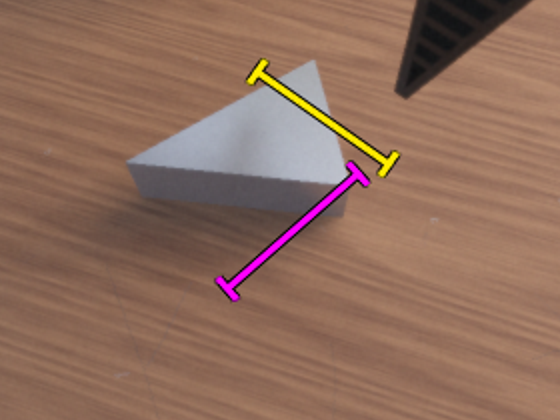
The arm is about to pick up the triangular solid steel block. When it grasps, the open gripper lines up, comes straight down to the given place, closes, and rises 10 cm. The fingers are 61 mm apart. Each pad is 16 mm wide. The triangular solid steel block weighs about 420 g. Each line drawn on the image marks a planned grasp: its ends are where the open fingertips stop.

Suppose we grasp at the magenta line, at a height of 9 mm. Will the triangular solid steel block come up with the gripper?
No.
